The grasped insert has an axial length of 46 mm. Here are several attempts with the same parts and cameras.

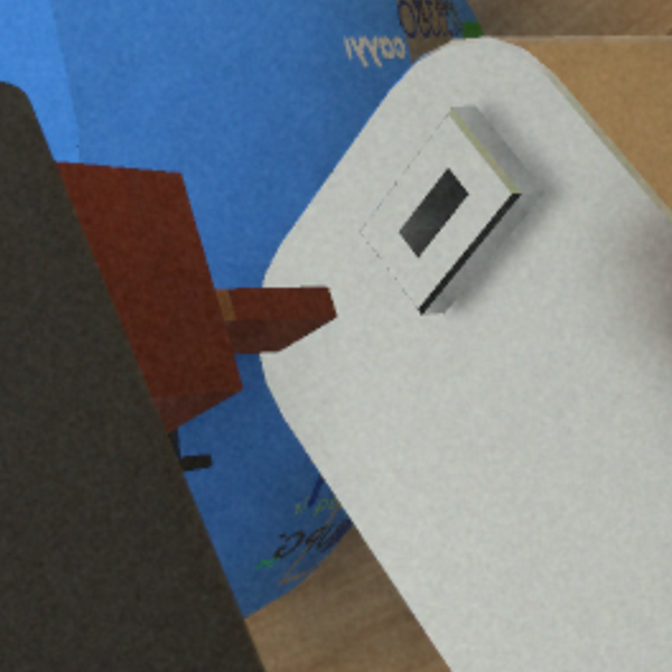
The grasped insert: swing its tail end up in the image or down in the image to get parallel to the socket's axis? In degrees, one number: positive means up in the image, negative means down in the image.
-3.6
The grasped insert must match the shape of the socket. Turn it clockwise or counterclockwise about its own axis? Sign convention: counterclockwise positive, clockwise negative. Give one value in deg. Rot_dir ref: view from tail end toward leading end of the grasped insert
+18.8
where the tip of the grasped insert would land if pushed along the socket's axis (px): [465, 301]
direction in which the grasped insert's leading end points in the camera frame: [0.86, -0.06, 0.51]
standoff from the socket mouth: 15.8 mm

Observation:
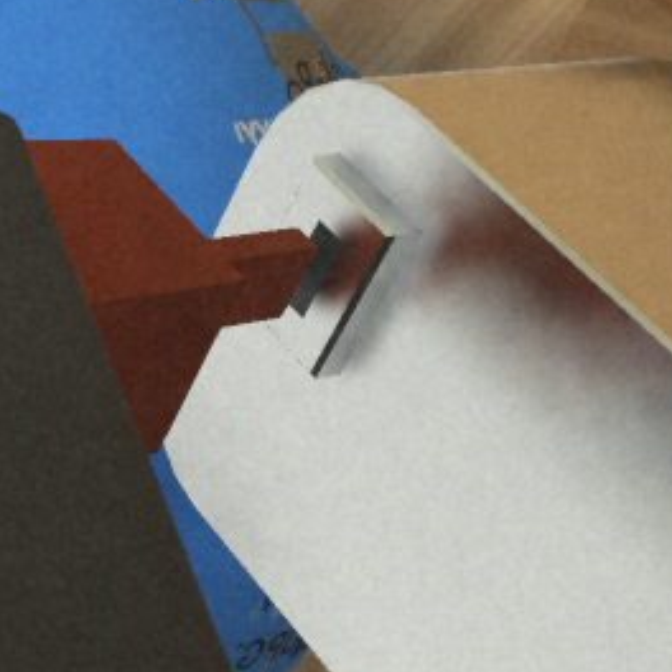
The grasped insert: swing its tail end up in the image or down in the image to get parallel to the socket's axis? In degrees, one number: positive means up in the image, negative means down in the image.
0.0
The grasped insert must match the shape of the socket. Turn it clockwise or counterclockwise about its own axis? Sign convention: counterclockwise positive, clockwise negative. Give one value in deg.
0.0
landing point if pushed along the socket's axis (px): [311, 269]
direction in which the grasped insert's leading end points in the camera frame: [0.84, -0.16, 0.53]
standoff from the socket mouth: 1.9 mm

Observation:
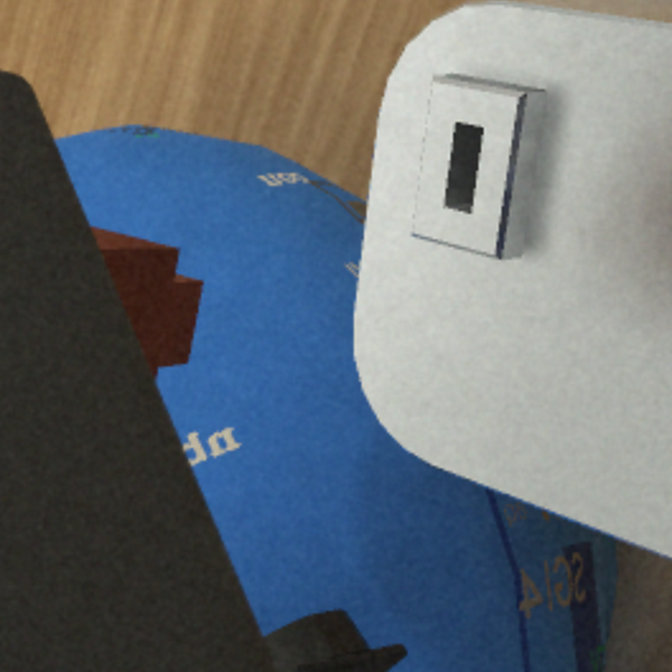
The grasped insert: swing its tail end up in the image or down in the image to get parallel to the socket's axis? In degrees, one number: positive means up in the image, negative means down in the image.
-2.6
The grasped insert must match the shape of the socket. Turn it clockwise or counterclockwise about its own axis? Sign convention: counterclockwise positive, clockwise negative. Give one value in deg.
+0.6
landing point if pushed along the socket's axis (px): [411, 278]
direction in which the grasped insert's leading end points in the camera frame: [0.66, -0.11, 0.74]
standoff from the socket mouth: 24.6 mm

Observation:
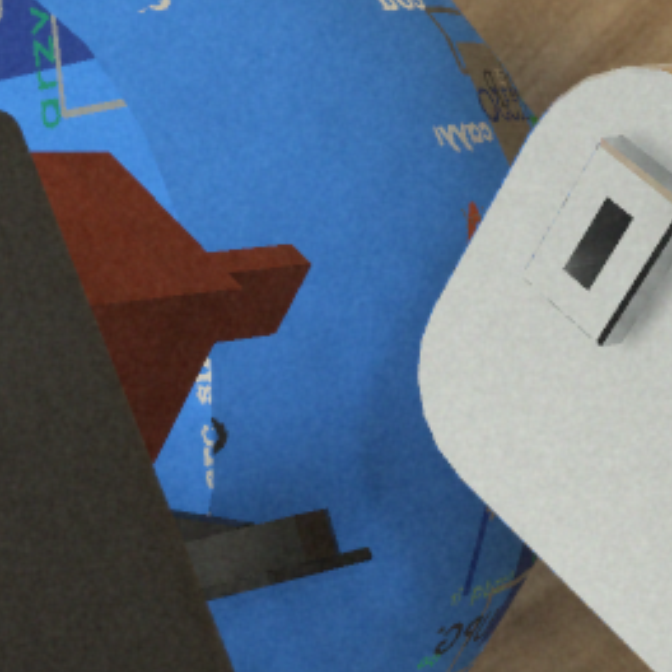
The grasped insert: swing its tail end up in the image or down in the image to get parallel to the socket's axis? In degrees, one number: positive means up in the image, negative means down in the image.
-1.4
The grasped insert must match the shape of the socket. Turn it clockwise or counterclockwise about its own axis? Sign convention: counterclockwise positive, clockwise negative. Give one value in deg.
+0.2
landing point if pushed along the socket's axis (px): [535, 249]
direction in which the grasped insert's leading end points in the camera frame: [0.83, -0.13, 0.54]
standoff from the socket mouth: 26.3 mm

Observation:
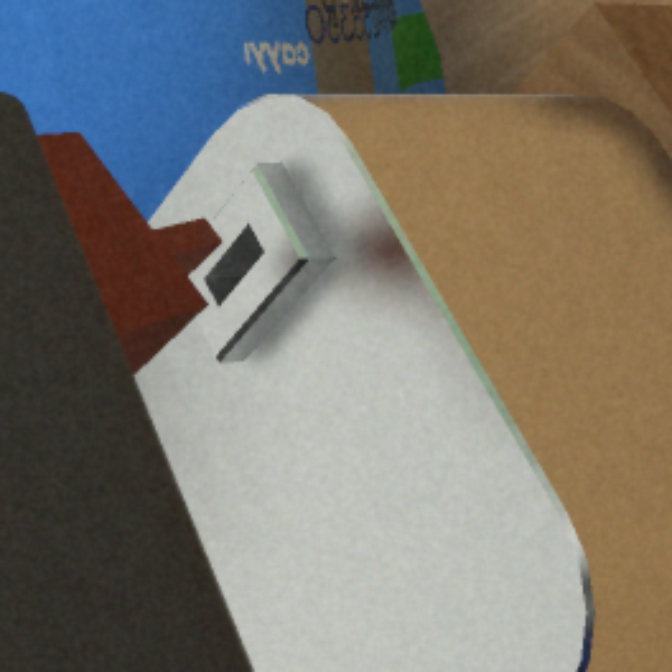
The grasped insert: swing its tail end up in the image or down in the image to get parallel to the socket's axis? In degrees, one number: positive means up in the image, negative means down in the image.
+6.6
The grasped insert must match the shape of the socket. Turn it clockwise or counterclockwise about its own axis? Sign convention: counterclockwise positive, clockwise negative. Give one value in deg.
+1.2
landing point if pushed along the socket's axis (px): [245, 253]
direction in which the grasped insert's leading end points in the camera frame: [0.66, -0.21, 0.72]
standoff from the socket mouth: 5.2 mm

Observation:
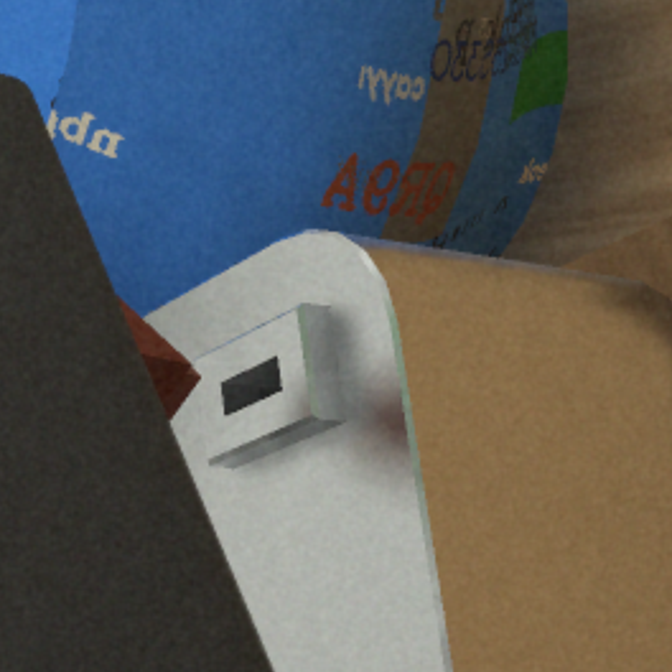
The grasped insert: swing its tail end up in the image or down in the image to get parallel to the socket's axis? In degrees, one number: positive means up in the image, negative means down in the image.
-1.6
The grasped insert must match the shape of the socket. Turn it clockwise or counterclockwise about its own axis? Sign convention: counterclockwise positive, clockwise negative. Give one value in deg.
-36.5
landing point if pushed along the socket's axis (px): [238, 407]
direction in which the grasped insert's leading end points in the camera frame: [0.64, 0.06, 0.77]
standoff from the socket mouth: 6.4 mm
